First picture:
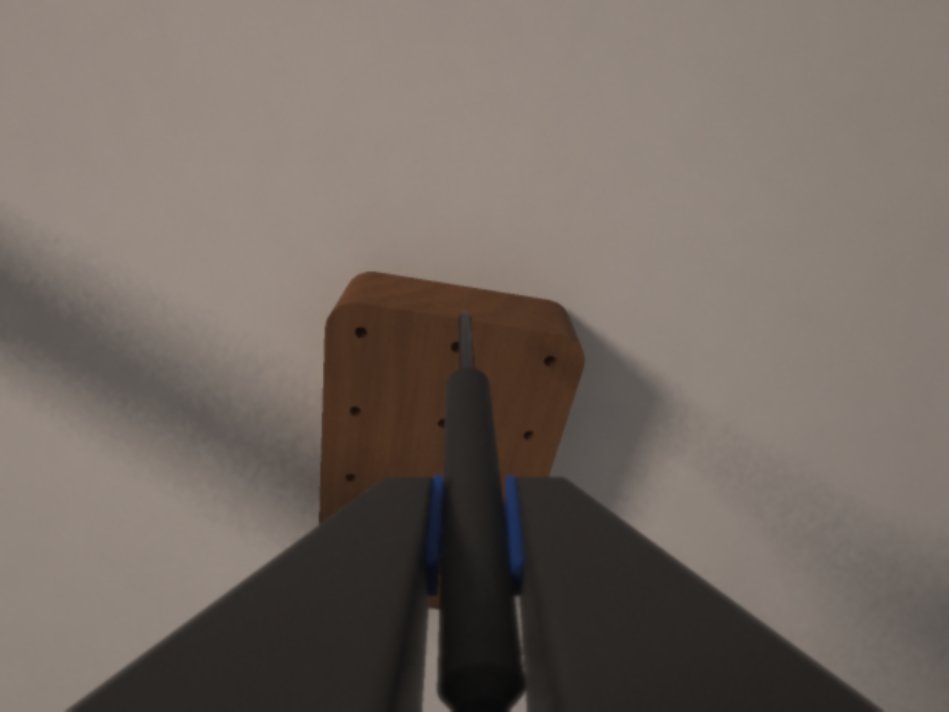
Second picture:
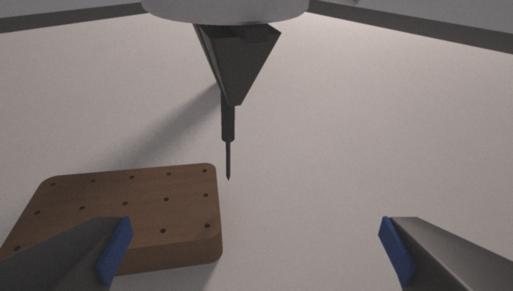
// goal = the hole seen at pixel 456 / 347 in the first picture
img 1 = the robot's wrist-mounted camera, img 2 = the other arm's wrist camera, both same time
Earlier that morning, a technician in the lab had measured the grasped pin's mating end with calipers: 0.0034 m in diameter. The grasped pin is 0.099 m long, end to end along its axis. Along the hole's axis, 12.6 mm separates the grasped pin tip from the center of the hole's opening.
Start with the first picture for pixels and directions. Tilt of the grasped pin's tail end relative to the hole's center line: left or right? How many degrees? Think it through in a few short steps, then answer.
Tip at (464, 311)
50 mm back along its center line: (469, 417)
If it were straight, that would be at (459, 421)
The difference has a component of 9.1 px right
At about 5.43 px/mm, that's 9.1 / 5.43 = 1.7 mm
Its tail end leans asin(1.7 / 50) = 2° that way, so its tip points left
=> 2 degrees right
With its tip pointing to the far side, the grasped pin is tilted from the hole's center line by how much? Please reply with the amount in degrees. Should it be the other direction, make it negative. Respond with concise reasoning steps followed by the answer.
If it were straight, the grasped pin would be seen about 24° from end-on
It's seen about 23° from end-on
Its tail end leans 24 - 23 = 1° to the near side, so its tip points to the far side
=> 1
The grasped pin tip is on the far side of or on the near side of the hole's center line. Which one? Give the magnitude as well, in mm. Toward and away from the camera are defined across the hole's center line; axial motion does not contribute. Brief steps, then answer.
The first picture: tip at (464, 311), hole at (456, 347)
The second picture: tip at (228, 180), hole at (205, 195)
Let g be the gap along the axis, d the offset away from the first picture's camera, and s the offset to the right in the first picture
s ≈ 1.6 mm
In the first picture it looks -9.9 mm out along the axis: 0.47 g + 0.88 d - 0.01 s = -9.9
In the second picture it looks 8.7 mm out along the axis: 0.72 g - 0.05 d - 0.7 s = 8.7
Solving: g = 12.4 mm, d = -17.9 mm
=> 17.9 mm to the near side
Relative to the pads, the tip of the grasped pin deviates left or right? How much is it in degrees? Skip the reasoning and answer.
2 degrees left
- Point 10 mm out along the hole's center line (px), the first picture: (455, 363)
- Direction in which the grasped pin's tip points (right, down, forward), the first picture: [-0.03, -0.47, 0.88]
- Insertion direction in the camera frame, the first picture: [0.00, -0.48, 0.87]
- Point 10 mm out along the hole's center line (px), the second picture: (204, 185)
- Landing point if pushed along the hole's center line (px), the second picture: (228, 192)
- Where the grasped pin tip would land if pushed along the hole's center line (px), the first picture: (465, 293)
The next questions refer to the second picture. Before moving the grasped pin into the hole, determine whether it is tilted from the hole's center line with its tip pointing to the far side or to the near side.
Far side
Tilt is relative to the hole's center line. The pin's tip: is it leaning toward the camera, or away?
away
